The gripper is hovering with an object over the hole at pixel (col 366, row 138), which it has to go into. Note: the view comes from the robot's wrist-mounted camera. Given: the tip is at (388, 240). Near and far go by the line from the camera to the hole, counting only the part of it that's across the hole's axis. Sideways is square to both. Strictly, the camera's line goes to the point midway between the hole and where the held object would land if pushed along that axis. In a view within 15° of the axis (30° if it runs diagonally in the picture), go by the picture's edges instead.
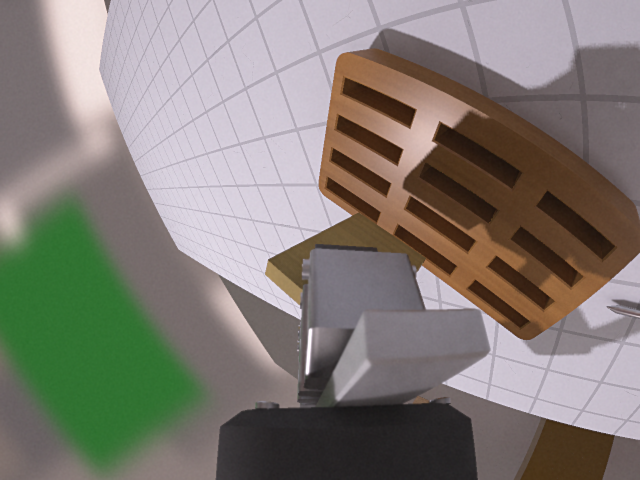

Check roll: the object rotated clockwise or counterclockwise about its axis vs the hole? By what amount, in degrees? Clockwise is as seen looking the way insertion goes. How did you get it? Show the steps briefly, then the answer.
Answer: Across its tip, its midline runs from (356, 218) to (422, 264)
Matched to the hole, that would run from (356, 217) to (422, 265)
So it's rolled about 2° counterclockwise
Answer: 2 degrees counterclockwise
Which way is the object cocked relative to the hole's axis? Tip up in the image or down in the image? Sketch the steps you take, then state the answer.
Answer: Tip at (388, 240)
10 mm back along its center line: (377, 249)
If it were straight, that would be at (375, 253)
The difference has a component of 3.1 px up in the image
At about 2.45 px/mm, that's 3.1 / 2.45 = 1.3 mm
Its tail end leans asin(1.3 / 10) = 7° that way, so its tip points down in the image
Answer: down
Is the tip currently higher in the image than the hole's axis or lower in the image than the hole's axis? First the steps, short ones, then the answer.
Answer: Tip at (388, 240), hole at (366, 138)
Gap along the axis ≈ 24.0 mm
Pushed straight in, it lands at (414, 213)
Its miss has a component of 89.4 px down in the image
Scale that way ≈ 2.14 px/mm
Offset = 89.4 / 2.14 = 41.8 mm
Answer: lower
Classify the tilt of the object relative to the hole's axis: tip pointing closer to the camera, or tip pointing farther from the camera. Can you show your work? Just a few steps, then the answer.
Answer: If it were straight, the object would be seen about 49° from end-on
It's seen about 34° from end-on
Its tail end leans 49 - 34 = 15° closer to the camera, so its tip points farther from the camera
Answer: farther
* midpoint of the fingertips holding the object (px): (340, 268)
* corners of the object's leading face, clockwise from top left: (358, 212), (426, 258), (418, 270), (353, 224)
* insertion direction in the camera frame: [0.66, -0.51, 0.55]
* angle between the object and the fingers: 44 degrees
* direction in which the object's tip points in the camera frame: [0.60, -0.31, 0.74]
